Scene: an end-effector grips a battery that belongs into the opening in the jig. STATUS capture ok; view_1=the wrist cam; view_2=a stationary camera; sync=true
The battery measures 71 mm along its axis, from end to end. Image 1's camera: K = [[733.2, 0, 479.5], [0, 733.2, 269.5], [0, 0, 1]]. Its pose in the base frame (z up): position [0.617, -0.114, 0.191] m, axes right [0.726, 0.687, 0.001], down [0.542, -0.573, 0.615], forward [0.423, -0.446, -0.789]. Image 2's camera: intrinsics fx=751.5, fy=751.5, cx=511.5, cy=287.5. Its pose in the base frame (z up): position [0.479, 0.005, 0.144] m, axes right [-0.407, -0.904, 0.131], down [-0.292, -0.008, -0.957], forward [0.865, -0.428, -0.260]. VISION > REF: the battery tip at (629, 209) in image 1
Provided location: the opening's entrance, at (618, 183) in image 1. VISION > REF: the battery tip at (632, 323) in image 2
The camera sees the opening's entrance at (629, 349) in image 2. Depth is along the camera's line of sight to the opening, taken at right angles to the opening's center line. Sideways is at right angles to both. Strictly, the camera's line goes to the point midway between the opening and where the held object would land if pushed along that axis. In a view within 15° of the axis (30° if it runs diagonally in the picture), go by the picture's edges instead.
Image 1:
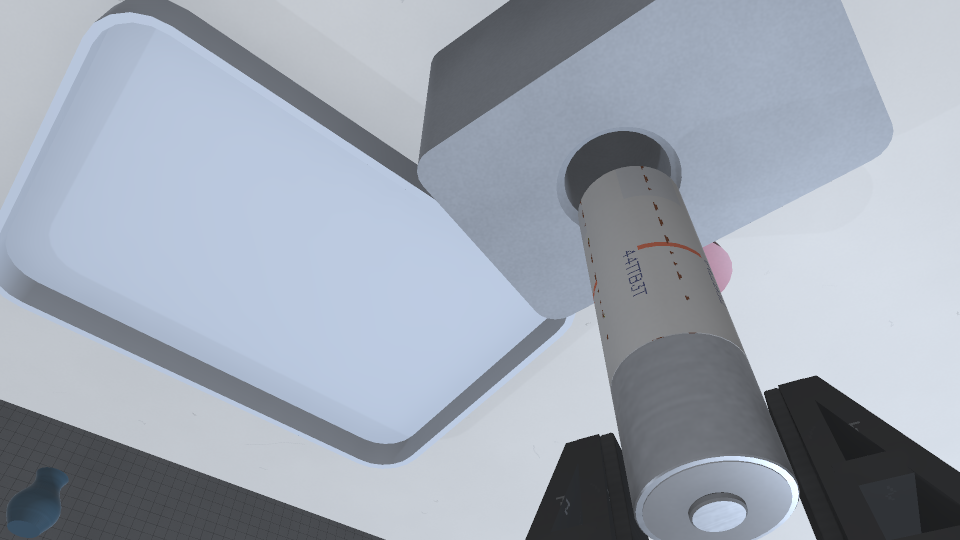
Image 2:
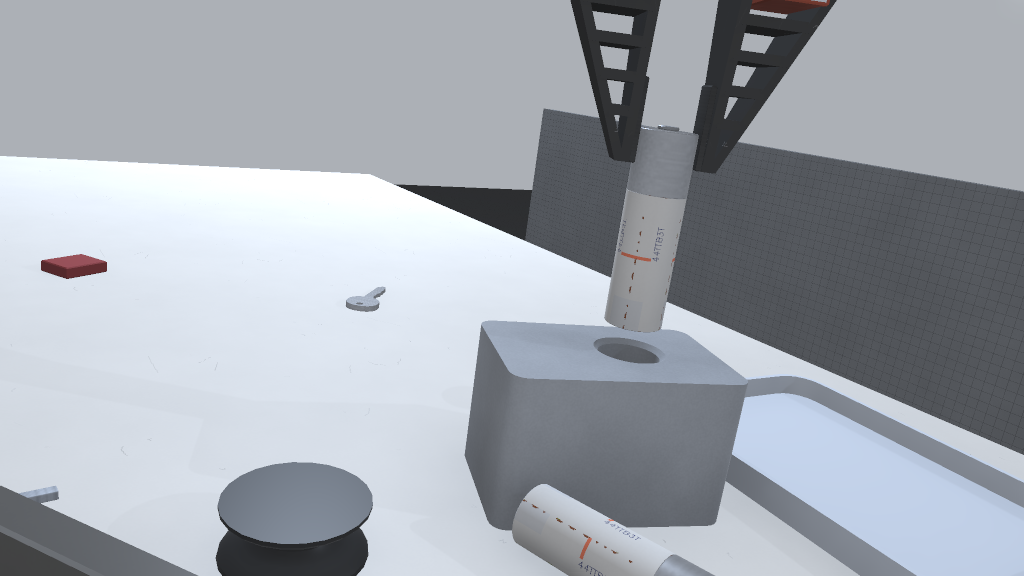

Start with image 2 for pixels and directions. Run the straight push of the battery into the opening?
Yes. It's lined up and straight, so guide it straight in.
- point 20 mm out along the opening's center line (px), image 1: (634, 237)
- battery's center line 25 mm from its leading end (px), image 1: (652, 287)
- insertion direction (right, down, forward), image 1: [0.00, -0.61, 0.79]
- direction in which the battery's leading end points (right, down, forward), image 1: [0.00, -0.61, 0.79]
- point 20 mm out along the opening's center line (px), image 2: (638, 298)
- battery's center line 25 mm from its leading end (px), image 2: (644, 257)
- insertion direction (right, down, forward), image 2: [-0.13, 0.96, 0.26]
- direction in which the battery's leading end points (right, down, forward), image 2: [-0.13, 0.96, 0.26]
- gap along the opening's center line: 10.3 mm
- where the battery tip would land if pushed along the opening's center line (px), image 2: (627, 349)
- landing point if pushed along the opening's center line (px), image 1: (621, 183)
